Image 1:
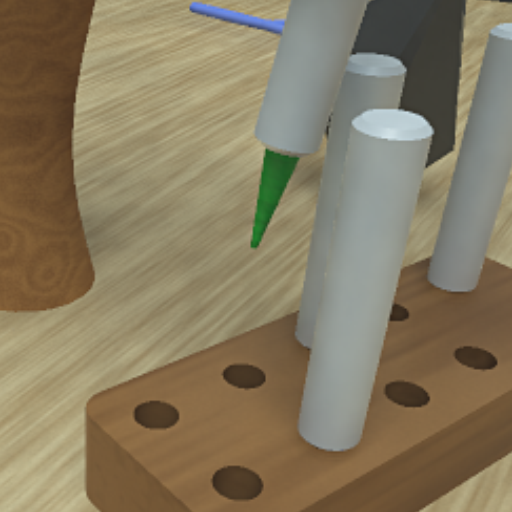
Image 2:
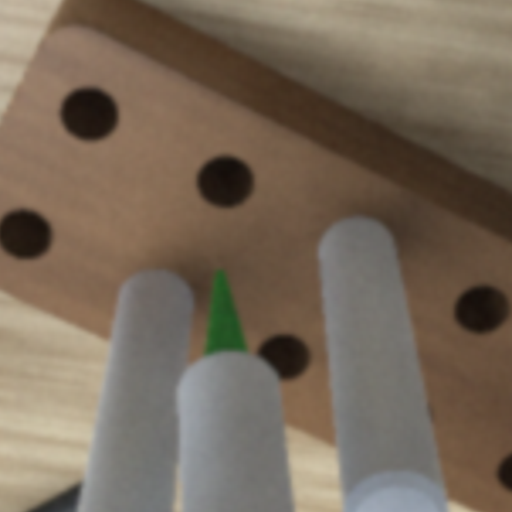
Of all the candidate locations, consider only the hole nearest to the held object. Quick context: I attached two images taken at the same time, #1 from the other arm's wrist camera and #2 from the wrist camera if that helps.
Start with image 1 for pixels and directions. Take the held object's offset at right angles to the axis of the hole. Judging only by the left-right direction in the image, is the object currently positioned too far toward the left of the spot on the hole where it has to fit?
Yes

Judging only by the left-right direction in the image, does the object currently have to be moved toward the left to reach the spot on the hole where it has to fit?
No

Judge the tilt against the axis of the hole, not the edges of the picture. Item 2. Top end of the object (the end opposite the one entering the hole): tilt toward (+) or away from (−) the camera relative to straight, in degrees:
-2°

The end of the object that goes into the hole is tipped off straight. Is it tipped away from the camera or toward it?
toward

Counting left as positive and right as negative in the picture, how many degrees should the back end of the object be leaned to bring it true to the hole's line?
9°
